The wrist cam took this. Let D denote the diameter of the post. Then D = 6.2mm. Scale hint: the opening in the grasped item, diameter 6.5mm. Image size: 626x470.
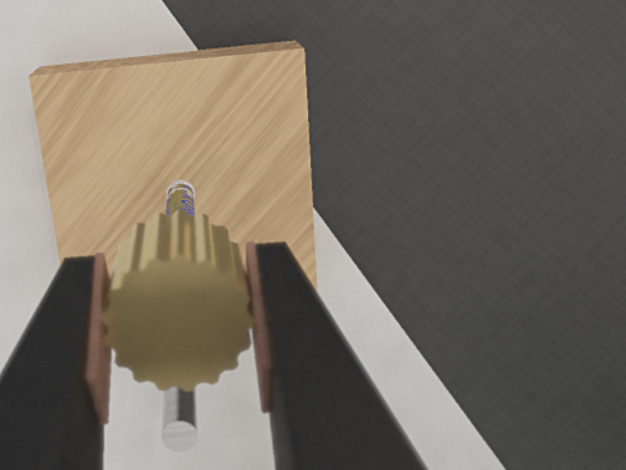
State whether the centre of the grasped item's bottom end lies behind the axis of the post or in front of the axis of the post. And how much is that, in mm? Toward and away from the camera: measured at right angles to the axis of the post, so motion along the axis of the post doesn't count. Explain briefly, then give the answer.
Leading end at (178, 271), post at (179, 437)
Gap along the axis ≈ 5.4 mm
Pushed straight on, it lands at (178, 256)
Its miss has a component of 180.3 px toward the viewer
Scale that way ≈ 5.4 px/mm
Offset = 180.3 / 5.4 = 33.4 mm
Answer: 33.4 mm in front

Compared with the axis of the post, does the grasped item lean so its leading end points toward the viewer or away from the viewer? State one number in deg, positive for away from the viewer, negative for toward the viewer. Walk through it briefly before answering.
If it were straight, the grasped item would be seen about 25° from end-on
It's seen about 25° from end-on
Its rear end leans 25 - 25 = 0°
Answer: 0

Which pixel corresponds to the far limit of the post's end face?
(179, 452)

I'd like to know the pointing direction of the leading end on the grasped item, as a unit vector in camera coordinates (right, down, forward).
[-0.02, -0.29, 0.96]

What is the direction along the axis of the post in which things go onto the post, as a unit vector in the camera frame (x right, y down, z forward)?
[-0.02, -0.29, 0.96]

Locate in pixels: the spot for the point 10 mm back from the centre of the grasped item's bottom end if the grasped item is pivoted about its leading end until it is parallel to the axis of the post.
(178, 303)
